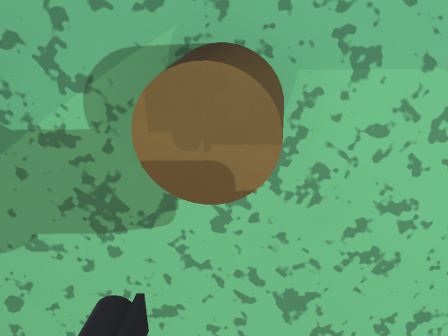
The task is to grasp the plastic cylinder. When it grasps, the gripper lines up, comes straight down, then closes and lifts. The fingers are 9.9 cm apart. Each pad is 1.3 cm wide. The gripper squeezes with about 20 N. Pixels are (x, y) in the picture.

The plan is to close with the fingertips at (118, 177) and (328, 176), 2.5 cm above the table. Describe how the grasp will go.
It slips out as the fingers close.
